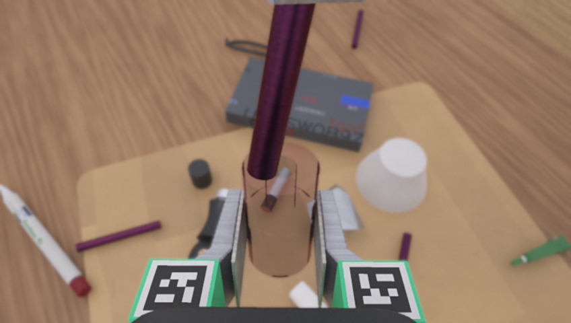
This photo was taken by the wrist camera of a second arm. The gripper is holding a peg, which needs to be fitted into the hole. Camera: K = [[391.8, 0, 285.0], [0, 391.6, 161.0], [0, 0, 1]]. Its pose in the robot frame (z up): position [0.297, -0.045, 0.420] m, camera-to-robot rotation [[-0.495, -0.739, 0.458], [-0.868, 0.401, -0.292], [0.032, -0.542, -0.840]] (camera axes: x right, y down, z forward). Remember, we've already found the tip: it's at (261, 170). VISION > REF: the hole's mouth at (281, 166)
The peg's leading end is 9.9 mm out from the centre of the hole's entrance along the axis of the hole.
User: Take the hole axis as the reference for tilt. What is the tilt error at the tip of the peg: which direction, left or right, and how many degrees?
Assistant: Left, 10°
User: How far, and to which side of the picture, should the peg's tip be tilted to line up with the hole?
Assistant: 10° to the right
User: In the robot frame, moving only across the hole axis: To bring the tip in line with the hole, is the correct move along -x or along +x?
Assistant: +x
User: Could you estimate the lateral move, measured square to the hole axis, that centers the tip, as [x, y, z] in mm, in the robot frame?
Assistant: [7.8, -10.0, -3.1]
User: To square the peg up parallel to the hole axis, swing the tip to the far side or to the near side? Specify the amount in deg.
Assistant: 3 deg to the far side
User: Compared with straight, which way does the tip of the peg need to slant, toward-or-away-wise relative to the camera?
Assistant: Away from the camera
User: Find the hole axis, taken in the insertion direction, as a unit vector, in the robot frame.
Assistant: [-0.23, 0.12, -0.97]
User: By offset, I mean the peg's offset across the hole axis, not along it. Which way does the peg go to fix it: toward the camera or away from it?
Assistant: Away from the camera, 12.0 mm.
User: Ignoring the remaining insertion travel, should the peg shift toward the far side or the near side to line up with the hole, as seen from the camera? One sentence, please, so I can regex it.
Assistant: It should shift toward the far side.
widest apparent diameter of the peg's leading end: 30 px
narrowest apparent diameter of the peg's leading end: 19 px
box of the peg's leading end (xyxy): [246, 160, 276, 180]
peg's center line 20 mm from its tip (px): (275, 99)
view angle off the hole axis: 47 deg
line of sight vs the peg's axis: 50 deg
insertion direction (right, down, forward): [-0.02, 0.74, 0.67]
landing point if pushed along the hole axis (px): (262, 197)
